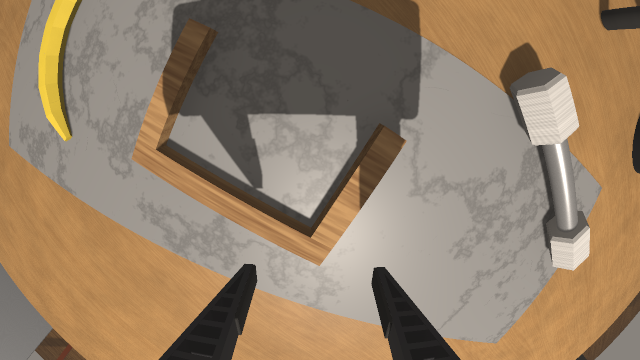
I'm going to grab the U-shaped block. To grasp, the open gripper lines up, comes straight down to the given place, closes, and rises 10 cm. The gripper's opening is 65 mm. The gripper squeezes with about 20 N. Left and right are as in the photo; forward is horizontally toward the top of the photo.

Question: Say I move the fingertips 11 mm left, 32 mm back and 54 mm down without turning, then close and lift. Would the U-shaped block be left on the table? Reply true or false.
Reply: true
